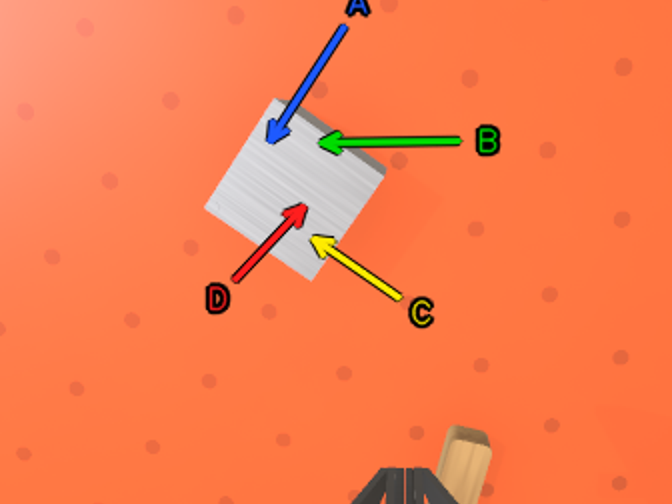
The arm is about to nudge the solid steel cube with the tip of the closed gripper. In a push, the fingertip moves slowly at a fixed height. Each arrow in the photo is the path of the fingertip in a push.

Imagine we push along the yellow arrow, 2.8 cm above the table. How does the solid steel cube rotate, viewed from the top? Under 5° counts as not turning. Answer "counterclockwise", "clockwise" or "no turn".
clockwise
